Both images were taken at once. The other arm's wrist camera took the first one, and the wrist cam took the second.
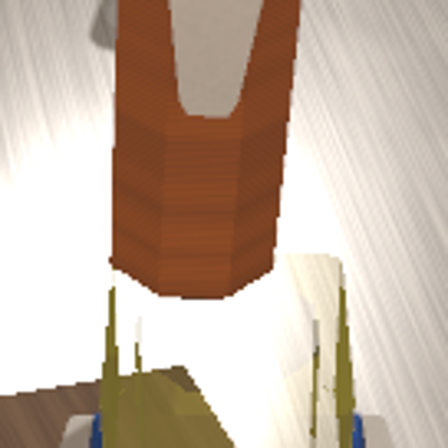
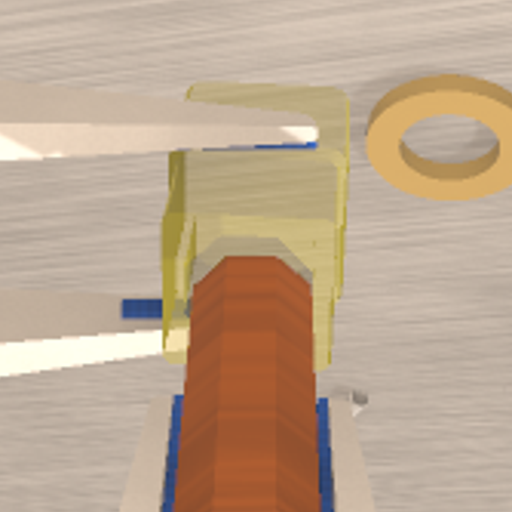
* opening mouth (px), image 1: (227, 329)
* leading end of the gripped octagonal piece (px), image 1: (190, 257)
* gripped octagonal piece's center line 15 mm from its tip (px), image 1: (198, 129)
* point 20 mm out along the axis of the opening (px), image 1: (227, 171)
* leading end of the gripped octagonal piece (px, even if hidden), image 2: (253, 301)
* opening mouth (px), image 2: (248, 293)
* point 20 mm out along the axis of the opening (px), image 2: (238, 368)
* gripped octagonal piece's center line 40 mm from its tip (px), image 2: (248, 495)
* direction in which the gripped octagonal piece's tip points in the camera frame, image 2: [-0.01, -0.51, 0.86]
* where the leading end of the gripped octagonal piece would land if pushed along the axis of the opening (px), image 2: (256, 271)
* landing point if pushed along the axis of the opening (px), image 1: (191, 321)
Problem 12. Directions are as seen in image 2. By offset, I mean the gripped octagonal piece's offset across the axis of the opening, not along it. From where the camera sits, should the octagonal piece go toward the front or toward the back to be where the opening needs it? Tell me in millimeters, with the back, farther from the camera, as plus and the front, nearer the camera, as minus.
+3.8 mm
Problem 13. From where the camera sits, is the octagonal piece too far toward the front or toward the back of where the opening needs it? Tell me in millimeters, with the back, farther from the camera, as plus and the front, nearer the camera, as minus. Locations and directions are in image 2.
-3.8 mm
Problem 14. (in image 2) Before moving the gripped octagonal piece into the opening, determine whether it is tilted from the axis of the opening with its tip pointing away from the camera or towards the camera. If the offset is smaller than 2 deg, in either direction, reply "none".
towards
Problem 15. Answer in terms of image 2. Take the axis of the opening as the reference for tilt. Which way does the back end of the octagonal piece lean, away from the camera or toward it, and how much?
Away from the camera, 4 degrees.
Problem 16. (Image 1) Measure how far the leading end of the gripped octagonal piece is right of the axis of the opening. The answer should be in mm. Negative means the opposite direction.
-3.7
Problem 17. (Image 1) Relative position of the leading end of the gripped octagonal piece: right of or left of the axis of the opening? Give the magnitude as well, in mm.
left, 3.7 mm
